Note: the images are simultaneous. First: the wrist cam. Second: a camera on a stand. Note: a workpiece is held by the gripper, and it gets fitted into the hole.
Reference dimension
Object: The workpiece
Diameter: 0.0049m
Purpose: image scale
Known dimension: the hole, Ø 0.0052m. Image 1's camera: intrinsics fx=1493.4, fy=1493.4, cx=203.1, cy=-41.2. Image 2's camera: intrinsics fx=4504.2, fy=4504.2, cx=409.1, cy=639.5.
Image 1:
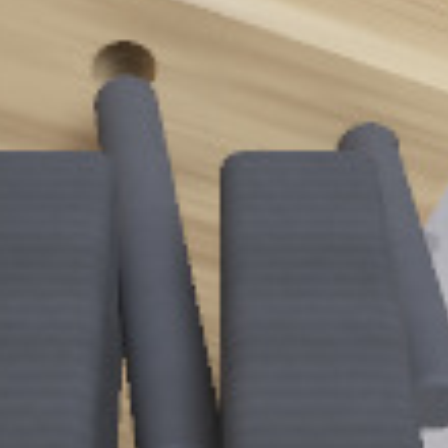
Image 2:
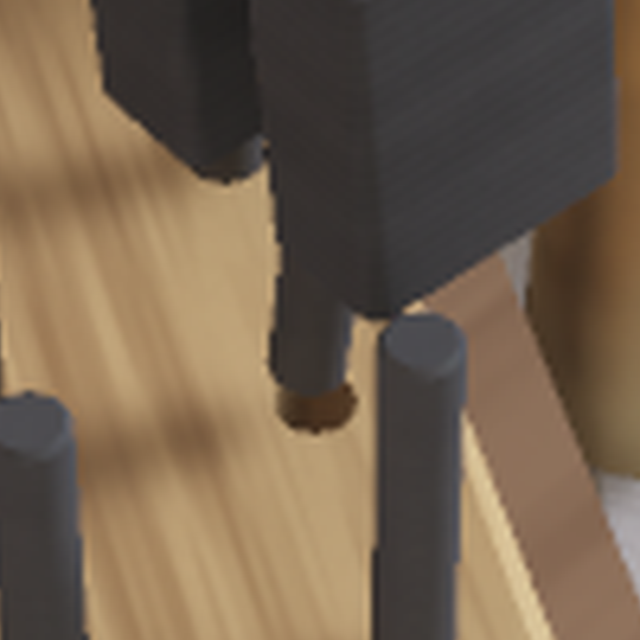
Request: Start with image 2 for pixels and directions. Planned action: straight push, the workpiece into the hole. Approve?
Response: Not yet. Tilt the workpiece's back end 5 degrees left, pivoting on its leading end. Then guide it straight in.
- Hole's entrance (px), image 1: [123, 69]
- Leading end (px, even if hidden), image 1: [125, 100]
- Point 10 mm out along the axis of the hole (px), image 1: [125, 141]
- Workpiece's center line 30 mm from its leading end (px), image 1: [165, 355]
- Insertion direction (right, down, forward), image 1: [-0.06, -0.46, 0.89]
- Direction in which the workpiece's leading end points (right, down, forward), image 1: [-0.13, -0.41, 0.90]
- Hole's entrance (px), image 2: [314, 401]
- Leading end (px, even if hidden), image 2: [306, 369]
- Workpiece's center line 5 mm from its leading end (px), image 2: [313, 315]
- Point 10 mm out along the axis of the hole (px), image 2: [314, 290]
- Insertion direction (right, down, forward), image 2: [-0.02, 0.61, 0.79]
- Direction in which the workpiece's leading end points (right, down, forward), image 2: [-0.10, 0.59, 0.80]
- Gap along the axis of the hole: 3.5 mm
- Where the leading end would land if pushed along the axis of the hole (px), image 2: [306, 407]
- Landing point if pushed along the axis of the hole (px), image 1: [124, 76]
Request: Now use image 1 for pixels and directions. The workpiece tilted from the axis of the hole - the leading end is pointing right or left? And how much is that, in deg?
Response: Left, 4 degrees
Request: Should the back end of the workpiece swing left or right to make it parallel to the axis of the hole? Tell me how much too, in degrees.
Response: Left, 4 degrees
